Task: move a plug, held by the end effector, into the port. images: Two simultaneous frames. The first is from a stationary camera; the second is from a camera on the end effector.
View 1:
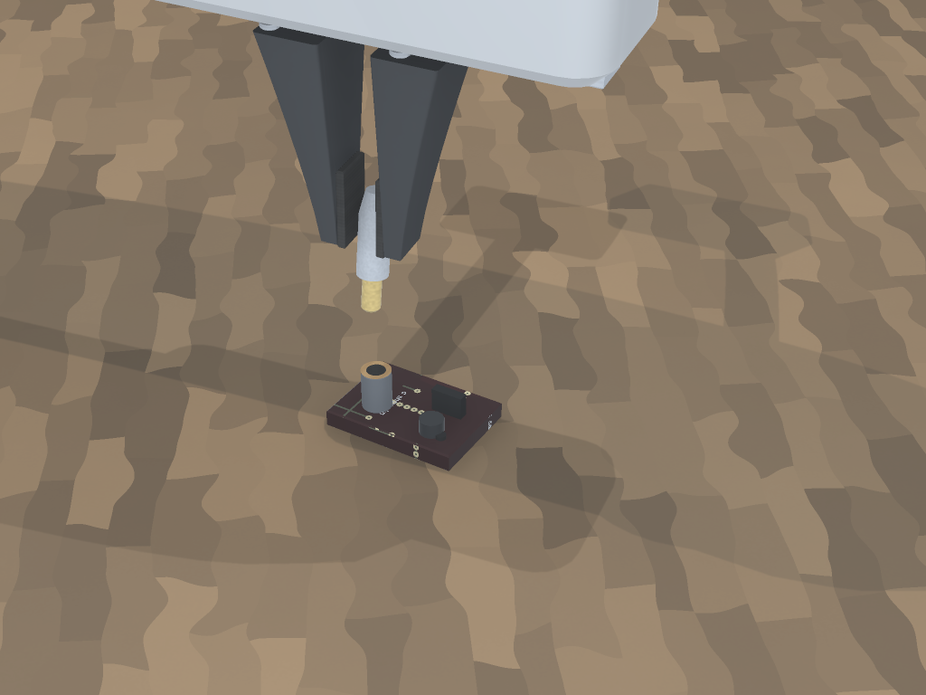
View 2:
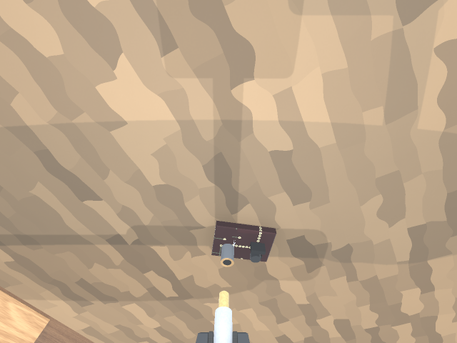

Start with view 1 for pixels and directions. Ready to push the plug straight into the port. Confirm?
Not yet. Swing the plug's rear end 4° left and 4° towards the camera, pivoting on its leading end. Move the plug 0.9 mm right. Then push it straight in.
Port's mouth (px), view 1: (376, 370)
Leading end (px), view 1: (370, 309)
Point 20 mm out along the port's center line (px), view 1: (374, 311)
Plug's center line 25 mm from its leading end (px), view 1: (374, 227)
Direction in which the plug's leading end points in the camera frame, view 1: [-0.07, 0.87, 0.50]
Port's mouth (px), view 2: (227, 262)
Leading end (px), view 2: (224, 292)
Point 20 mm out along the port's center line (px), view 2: (225, 292)
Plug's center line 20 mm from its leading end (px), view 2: (223, 330)
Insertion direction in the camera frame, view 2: [0.04, -0.49, 0.87]
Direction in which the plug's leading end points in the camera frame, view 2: [0.00, -0.40, 0.92]
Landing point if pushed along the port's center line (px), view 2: (225, 262)
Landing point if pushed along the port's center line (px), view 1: (372, 369)

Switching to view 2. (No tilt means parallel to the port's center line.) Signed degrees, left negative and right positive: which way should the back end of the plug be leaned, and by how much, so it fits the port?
-2°

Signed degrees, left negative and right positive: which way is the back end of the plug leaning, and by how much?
+2°
